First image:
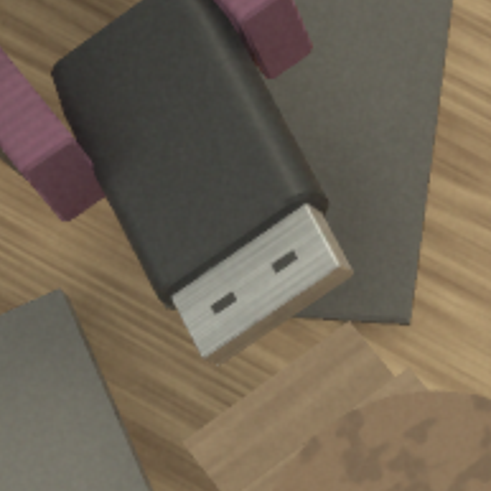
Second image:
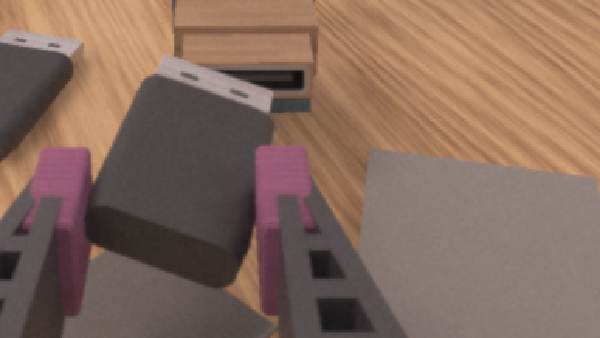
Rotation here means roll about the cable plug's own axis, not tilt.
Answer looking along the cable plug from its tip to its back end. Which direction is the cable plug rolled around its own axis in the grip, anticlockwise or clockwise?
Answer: Anticlockwise
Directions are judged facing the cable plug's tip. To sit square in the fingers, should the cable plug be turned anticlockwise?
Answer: No
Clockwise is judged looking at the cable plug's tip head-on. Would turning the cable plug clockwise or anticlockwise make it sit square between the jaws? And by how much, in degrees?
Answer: Clockwise, 16°
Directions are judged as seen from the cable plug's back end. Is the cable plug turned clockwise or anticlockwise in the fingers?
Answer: Clockwise
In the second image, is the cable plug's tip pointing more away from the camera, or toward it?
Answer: Away
